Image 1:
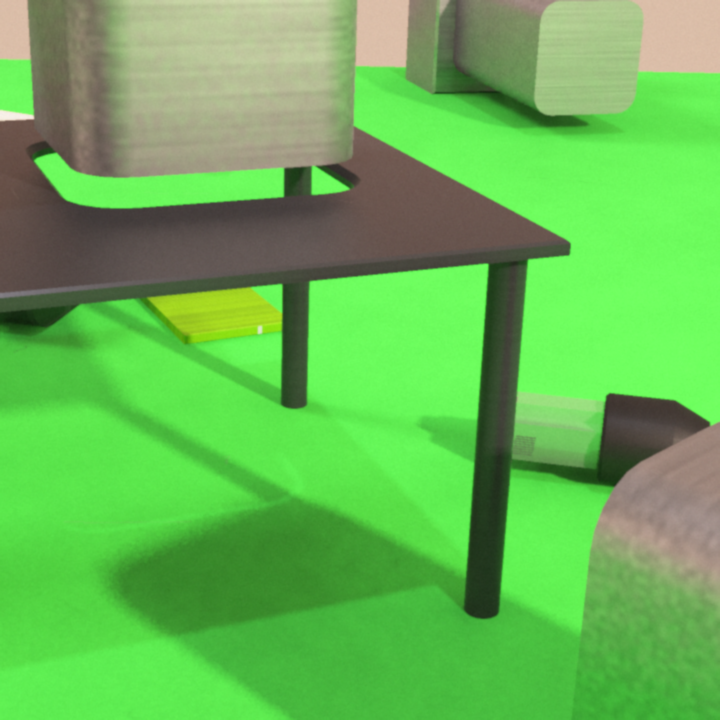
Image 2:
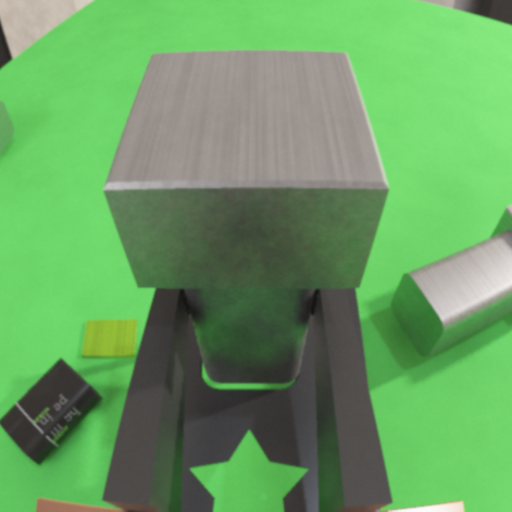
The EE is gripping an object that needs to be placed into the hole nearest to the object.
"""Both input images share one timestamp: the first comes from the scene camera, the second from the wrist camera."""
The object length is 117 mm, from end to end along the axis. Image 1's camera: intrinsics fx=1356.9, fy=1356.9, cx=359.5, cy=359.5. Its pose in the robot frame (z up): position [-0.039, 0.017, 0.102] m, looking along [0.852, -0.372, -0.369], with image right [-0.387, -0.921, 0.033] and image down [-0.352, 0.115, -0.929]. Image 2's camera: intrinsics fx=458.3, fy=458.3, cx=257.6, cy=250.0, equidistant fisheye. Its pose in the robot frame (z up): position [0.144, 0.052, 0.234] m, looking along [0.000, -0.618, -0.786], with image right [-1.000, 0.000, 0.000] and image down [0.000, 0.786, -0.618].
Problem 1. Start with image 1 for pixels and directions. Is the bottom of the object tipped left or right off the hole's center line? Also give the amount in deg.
0.0 degrees
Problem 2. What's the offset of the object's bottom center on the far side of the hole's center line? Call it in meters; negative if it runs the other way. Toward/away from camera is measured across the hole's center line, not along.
-0.0011
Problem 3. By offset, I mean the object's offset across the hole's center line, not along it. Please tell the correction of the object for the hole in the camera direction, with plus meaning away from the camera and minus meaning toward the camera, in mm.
+1.1 mm
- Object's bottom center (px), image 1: (189, 139)
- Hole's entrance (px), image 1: (188, 163)
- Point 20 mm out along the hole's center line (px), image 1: (186, 23)
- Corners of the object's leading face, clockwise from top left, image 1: (25, 118), (272, 106), (368, 162), (81, 181)
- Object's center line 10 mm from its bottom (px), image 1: (188, 68)
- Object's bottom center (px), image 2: (252, 341)
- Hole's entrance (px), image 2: (249, 344)
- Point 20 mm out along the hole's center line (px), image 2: (249, 322)
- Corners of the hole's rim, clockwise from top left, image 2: (206, 304), (294, 305), (298, 387), (200, 387)
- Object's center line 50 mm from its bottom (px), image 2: (250, 273)
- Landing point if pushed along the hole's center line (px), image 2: (252, 345)
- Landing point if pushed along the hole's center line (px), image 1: (189, 165)
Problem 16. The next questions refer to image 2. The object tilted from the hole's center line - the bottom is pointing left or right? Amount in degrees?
0.0 degrees
